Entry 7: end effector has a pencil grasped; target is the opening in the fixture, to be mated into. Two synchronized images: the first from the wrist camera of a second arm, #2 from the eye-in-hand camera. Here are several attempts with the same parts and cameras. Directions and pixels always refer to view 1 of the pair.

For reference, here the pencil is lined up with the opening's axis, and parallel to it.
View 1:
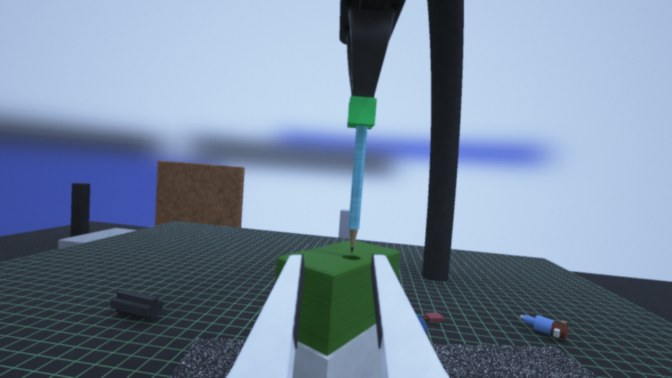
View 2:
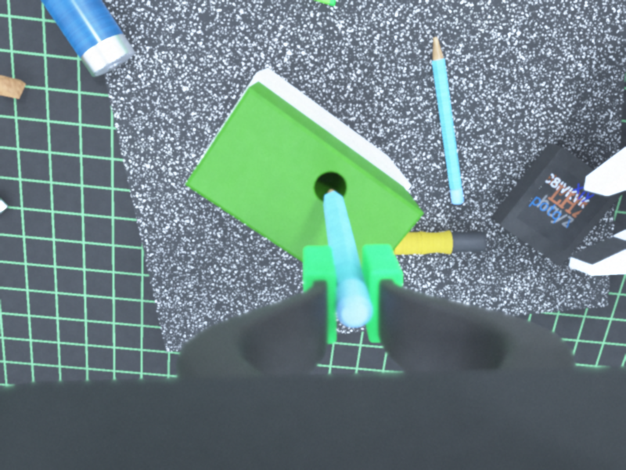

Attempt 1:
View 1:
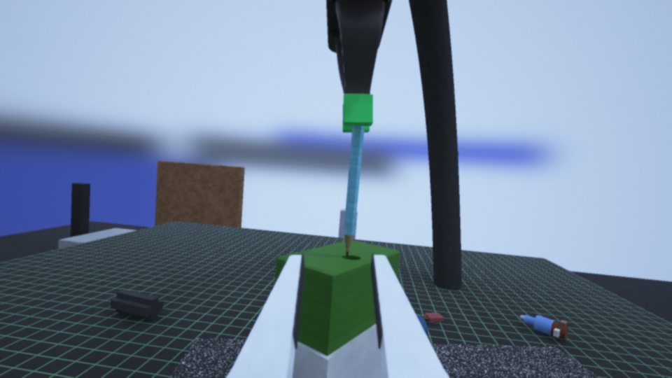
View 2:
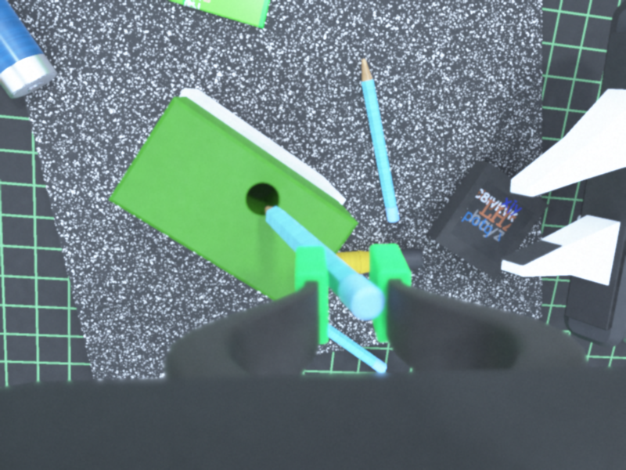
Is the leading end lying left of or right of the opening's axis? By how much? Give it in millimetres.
left, 3 mm
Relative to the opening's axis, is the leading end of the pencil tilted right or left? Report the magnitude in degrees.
left, 1°
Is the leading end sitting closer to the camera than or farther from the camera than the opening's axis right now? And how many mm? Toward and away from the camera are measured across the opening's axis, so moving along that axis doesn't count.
closer, 1 mm
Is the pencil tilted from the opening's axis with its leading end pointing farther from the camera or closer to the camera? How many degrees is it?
farther, 9°
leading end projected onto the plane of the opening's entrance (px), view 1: (346, 257)
